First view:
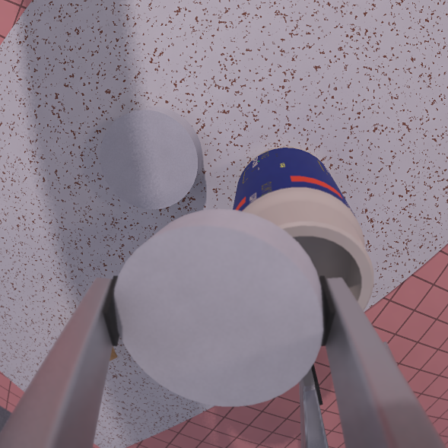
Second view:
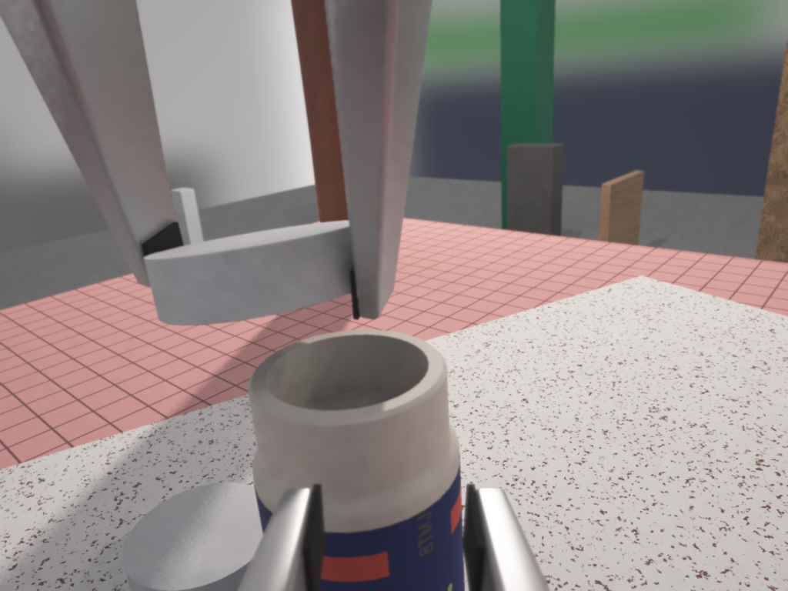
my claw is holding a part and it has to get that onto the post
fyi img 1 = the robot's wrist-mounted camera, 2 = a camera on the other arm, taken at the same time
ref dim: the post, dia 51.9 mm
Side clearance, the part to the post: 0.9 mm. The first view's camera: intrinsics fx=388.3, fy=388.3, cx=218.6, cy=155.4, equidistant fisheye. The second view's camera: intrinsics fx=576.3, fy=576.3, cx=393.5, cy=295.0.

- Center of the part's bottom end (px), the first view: (225, 300)
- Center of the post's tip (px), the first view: (301, 291)
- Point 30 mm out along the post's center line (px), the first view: (309, 349)
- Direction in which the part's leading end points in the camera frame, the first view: [0.22, -0.12, 0.97]
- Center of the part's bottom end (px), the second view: (267, 296)
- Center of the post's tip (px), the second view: (347, 367)
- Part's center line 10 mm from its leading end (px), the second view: (260, 260)
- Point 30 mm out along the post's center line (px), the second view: (335, 257)
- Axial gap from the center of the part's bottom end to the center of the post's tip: 16.7 mm
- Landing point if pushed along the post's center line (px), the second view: (275, 350)
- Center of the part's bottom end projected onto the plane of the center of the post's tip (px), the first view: (229, 272)
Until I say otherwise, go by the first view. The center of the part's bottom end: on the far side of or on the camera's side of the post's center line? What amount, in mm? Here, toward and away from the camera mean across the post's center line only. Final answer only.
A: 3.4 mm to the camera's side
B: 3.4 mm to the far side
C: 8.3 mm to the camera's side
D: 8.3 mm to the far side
C
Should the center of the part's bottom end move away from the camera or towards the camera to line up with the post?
Away
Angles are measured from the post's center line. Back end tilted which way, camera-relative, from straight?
Toward the camera.
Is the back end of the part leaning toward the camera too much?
Yes
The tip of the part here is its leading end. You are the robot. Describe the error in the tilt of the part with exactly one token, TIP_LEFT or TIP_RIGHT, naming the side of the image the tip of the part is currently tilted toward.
TIP_RIGHT
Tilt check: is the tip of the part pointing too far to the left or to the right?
right
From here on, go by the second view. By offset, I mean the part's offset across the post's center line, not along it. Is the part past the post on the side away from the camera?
Yes
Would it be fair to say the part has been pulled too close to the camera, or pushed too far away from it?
pushed
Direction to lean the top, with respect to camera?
Toward the camera.
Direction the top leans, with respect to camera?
Away from the camera.
